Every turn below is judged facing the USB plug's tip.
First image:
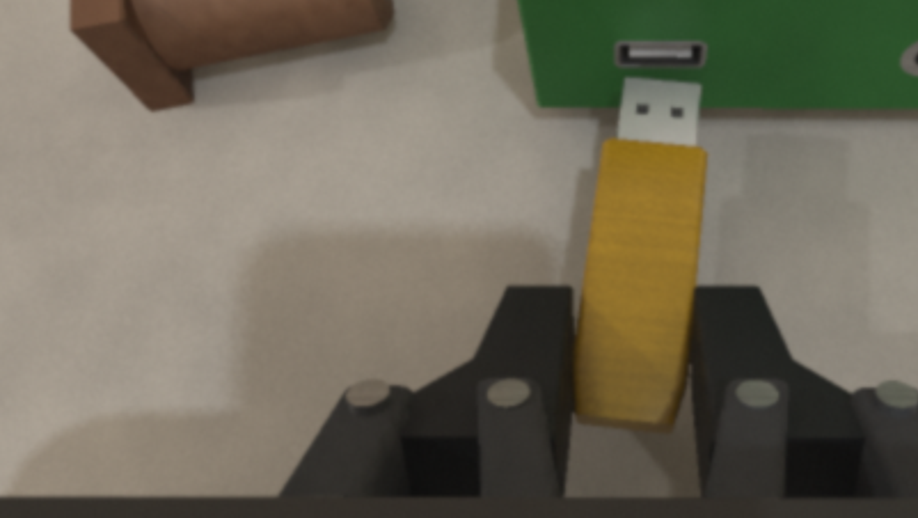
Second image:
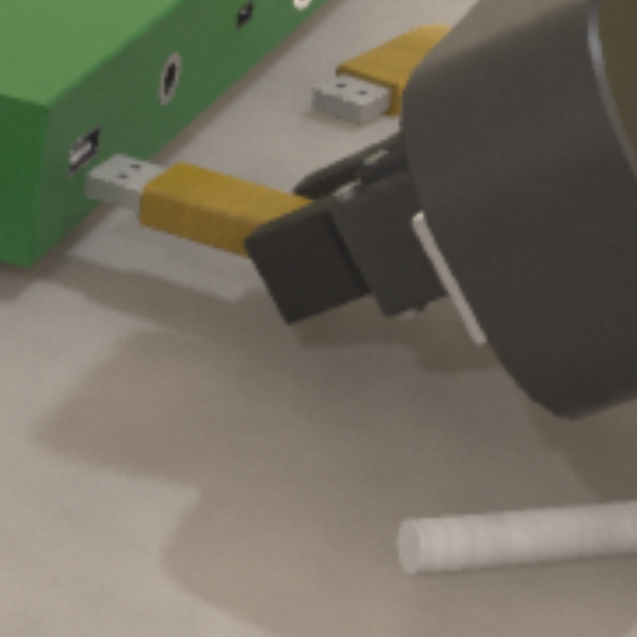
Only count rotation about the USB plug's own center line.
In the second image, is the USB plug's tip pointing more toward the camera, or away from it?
away
